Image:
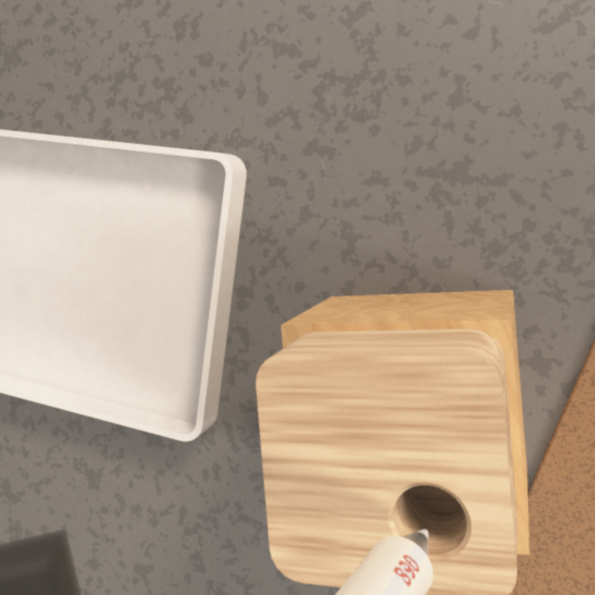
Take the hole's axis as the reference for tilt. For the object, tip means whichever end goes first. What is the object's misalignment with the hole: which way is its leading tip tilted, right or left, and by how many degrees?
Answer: Right, 8 degrees

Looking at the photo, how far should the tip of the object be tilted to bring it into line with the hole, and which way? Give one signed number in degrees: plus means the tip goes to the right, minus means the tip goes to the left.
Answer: -8°

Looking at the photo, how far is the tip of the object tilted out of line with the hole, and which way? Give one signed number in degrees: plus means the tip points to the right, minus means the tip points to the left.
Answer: 8°

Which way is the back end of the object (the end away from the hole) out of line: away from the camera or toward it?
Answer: Away from the camera

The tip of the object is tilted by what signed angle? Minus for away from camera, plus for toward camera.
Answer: +4°

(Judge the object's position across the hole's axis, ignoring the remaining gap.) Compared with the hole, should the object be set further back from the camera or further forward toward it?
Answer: Further forward

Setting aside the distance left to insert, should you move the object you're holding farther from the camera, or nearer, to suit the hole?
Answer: Nearer

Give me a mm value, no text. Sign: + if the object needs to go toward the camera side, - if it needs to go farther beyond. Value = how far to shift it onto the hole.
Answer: 1.2
